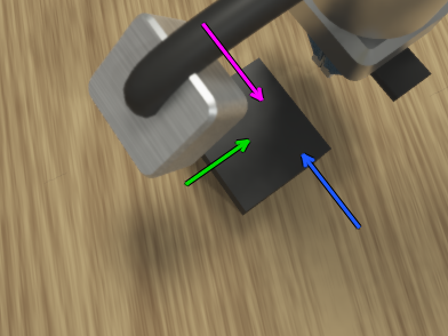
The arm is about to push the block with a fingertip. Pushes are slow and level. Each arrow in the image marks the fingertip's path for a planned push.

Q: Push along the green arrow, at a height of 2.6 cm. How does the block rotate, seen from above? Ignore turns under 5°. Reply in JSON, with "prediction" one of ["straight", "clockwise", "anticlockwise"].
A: {"prediction": "straight"}
